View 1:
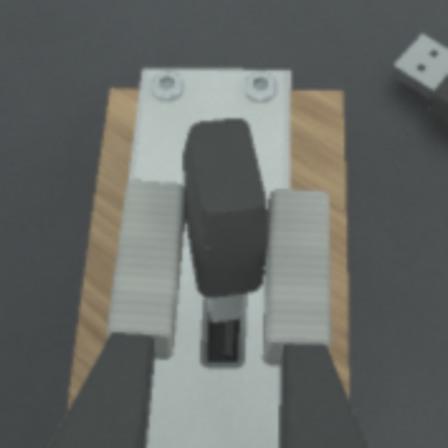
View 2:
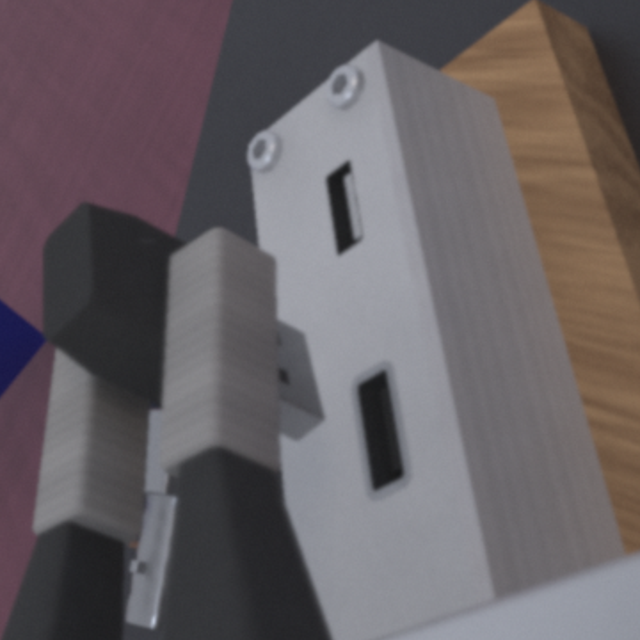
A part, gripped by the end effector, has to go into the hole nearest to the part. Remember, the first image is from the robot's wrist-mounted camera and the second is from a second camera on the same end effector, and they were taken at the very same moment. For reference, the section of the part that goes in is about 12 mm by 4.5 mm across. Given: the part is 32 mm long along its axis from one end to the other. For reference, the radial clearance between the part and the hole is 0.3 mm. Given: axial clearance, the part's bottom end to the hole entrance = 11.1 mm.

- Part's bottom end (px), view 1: (219, 286)
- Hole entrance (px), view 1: (224, 325)
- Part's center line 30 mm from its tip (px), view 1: (225, 173)
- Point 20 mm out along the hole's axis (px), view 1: (216, 278)
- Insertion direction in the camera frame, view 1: [0.04, 0.64, 0.77]
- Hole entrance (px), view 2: (380, 429)
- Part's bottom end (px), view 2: (301, 386)
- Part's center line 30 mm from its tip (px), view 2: (84, 277)
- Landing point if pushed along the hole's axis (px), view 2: (375, 408)
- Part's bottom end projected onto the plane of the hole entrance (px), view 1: (223, 311)
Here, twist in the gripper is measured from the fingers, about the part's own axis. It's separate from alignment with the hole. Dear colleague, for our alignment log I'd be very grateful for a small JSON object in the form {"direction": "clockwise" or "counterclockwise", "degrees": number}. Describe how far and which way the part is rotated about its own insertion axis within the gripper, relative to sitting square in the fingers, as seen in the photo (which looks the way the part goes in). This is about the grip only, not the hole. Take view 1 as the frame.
{"direction": "counterclockwise", "degrees": 12}
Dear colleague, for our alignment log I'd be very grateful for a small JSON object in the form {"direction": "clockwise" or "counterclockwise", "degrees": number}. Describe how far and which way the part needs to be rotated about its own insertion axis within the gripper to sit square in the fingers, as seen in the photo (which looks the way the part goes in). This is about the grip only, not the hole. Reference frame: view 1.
{"direction": "clockwise", "degrees": 12}
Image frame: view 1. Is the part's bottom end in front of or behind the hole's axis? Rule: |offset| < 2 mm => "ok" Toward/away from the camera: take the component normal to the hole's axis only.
Behind
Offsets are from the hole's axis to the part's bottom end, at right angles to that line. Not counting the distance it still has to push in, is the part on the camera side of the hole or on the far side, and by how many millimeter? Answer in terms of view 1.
On the far side, 2.5 mm.
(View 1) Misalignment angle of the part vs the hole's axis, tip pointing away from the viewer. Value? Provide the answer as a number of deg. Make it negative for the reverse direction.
-5
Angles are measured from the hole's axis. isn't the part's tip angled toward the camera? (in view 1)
yes
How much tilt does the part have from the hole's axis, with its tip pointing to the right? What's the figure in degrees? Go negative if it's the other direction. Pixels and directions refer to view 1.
-6
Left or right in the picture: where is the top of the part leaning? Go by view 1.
Right
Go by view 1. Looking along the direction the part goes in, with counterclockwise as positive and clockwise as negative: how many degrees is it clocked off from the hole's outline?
12°
